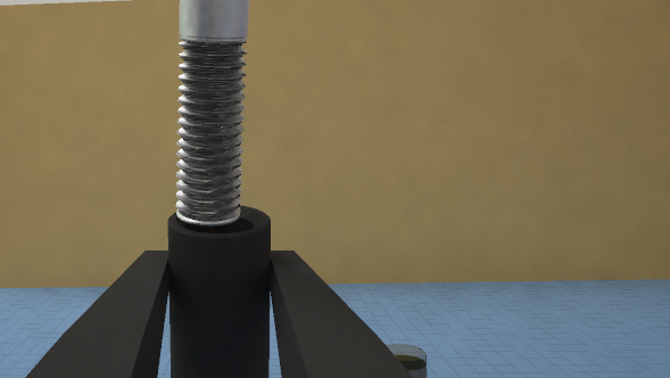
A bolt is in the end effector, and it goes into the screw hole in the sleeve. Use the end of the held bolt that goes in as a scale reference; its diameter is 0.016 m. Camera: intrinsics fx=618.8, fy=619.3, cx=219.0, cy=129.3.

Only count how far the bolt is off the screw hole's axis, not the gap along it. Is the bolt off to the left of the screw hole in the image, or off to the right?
It's off to the left.
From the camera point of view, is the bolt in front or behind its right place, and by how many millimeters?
In front, 3.0 mm
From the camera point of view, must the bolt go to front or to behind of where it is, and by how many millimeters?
To behind, 3.0 mm
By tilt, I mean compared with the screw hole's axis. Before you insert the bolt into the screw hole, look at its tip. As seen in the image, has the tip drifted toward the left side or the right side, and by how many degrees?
The left side, 2 degrees
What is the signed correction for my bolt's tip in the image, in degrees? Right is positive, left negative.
2°
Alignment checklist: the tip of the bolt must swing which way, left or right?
right
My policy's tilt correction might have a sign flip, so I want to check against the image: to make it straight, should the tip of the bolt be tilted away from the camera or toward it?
The tip should be tilted toward the camera.
